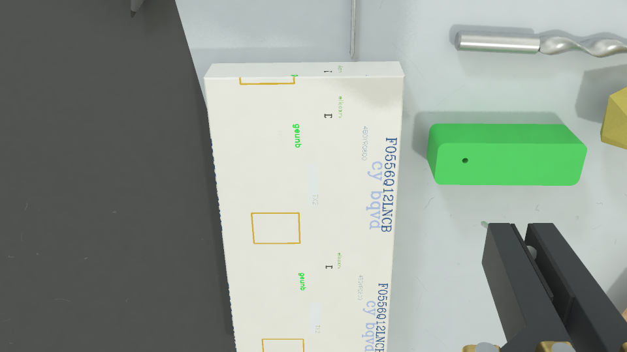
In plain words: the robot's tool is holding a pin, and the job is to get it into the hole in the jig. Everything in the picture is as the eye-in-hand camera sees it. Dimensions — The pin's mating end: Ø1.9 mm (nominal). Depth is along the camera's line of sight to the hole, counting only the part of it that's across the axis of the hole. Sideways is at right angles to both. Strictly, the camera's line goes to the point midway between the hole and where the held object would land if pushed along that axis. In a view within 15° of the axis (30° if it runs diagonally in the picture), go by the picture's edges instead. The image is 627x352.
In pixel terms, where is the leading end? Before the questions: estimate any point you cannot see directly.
[481, 222]
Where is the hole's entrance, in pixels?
[465, 160]
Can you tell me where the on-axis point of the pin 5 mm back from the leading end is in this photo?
[485, 224]
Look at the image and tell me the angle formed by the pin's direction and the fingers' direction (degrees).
23 deg
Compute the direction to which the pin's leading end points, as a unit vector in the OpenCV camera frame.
[0.03, -0.10, 0.99]
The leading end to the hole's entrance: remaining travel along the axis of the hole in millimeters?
36 mm
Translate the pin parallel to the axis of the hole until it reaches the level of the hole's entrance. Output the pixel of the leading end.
[459, 174]
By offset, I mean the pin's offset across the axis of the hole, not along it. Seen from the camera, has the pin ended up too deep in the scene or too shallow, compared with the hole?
Too deep
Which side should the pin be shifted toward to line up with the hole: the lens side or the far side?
the lens side
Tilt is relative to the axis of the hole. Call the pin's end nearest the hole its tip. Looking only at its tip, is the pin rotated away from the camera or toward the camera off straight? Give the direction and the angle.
Away from the camera, 21°
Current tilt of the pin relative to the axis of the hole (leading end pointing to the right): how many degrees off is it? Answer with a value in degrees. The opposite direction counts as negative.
-10
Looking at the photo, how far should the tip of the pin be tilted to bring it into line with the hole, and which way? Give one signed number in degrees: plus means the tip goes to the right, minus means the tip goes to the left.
10°
